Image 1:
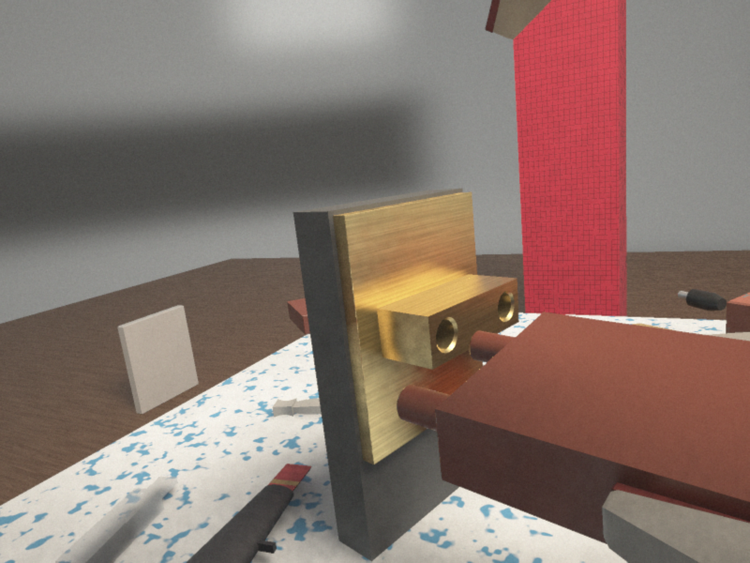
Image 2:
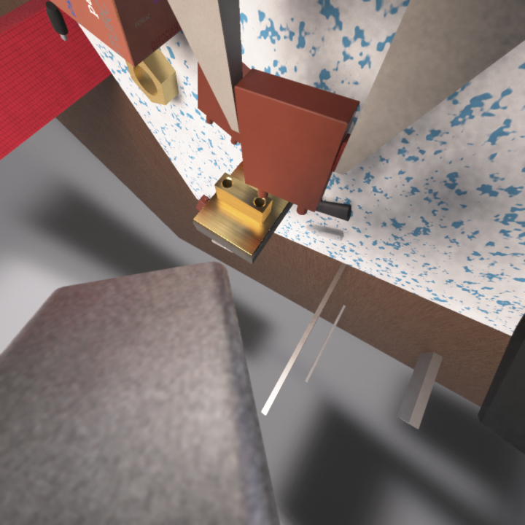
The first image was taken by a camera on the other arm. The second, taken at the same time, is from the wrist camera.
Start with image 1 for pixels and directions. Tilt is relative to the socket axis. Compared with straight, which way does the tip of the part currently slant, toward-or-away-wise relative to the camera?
Toward the camera

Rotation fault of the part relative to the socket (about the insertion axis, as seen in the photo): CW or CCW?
CCW

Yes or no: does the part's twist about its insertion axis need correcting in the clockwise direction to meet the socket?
Yes

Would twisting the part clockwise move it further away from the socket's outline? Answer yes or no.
No

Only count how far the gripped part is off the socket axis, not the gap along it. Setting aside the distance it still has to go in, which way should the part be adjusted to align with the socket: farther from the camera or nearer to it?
Farther

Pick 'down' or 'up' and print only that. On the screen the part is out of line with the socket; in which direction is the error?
down
